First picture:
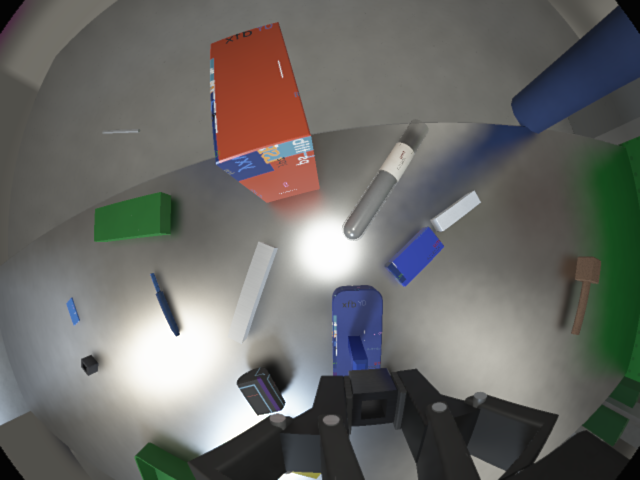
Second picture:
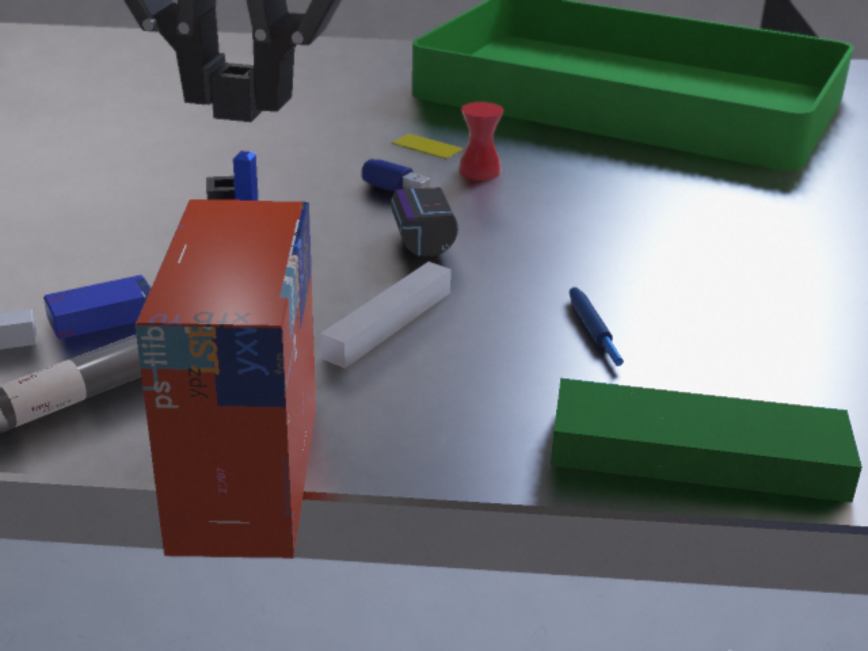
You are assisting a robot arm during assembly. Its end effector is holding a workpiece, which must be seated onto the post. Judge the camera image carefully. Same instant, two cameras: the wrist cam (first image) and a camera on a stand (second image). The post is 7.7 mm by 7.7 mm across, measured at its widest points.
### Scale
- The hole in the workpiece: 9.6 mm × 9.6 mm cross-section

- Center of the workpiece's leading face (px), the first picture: (367, 384)
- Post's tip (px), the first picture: (360, 367)
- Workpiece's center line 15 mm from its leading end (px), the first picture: (372, 404)
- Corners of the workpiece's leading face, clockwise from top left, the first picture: (348, 370), (387, 367), (384, 397), (347, 400)
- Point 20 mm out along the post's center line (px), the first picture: (366, 388)
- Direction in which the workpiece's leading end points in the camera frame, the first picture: [0.04, 0.04, 1.00]
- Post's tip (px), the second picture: (244, 153)
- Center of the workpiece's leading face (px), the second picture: (239, 113)
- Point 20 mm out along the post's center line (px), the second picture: (241, 108)
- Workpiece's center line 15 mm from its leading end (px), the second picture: (237, 79)
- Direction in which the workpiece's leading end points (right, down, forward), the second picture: [-0.02, 0.86, 0.51]
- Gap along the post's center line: 17.5 mm
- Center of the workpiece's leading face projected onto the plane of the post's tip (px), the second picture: (242, 153)
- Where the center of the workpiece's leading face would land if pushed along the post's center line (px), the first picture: (362, 367)
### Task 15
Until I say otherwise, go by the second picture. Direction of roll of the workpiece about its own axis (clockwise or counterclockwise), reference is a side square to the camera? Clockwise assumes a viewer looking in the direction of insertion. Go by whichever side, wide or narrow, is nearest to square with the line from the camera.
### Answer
Clockwise
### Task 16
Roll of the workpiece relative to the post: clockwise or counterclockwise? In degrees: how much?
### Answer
0.0°
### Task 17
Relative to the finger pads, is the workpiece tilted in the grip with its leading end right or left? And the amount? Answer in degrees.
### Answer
0.0°
